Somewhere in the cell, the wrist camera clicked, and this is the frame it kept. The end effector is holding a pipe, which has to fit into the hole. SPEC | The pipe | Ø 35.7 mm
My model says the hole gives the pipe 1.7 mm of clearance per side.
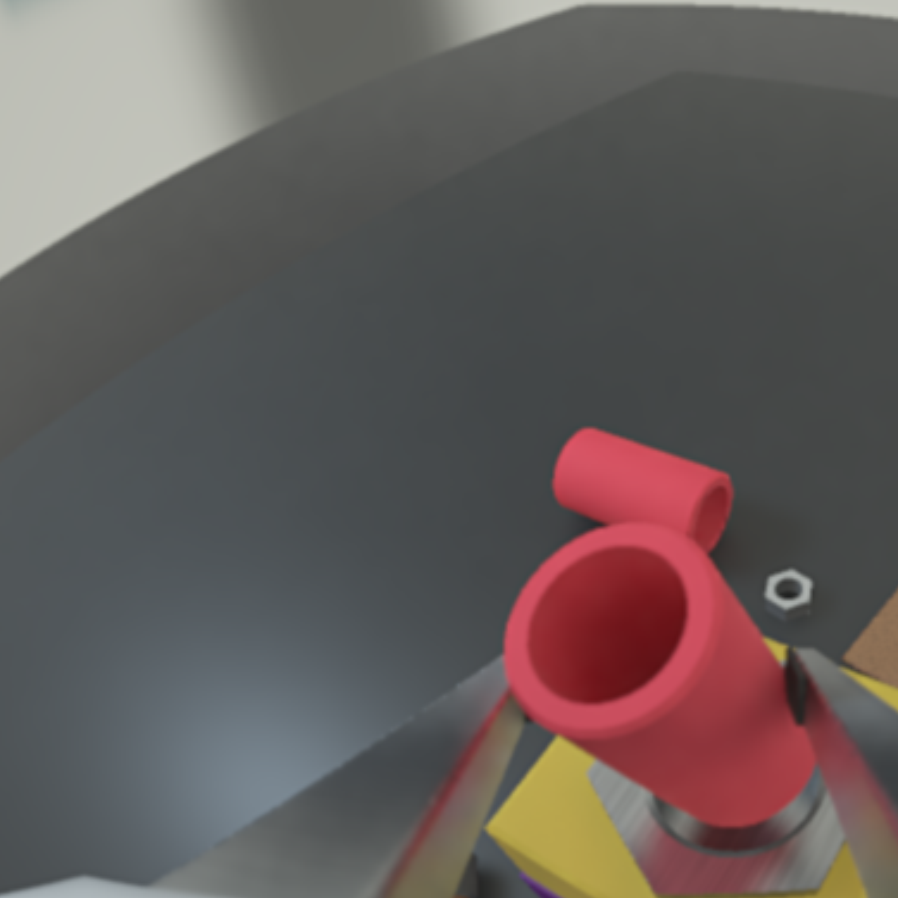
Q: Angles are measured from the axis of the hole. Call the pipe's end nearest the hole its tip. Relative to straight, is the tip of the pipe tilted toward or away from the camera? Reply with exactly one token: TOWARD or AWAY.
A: AWAY

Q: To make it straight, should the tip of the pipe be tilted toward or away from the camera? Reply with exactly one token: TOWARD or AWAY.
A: TOWARD

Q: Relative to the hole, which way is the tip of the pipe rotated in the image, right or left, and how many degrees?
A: Right, 15.9 degrees

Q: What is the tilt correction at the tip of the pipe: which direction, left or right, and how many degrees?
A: Left, 15.9°

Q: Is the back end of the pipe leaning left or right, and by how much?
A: Left, 15.9°

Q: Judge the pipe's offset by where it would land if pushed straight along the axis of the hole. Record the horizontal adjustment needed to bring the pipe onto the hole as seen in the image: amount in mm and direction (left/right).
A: 0.9 mm left

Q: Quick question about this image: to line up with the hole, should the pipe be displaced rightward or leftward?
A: It should be displaced leftward.

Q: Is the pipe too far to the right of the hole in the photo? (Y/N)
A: Y
